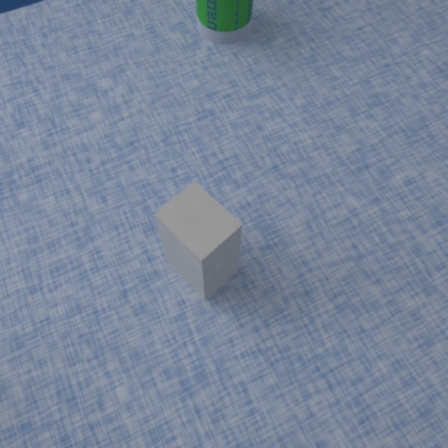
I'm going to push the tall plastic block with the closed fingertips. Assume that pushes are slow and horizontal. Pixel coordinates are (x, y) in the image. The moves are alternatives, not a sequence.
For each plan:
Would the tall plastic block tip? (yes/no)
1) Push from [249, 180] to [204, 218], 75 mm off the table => yes
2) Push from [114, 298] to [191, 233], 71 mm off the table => yes
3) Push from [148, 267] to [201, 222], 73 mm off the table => yes
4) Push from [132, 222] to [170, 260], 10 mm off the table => no
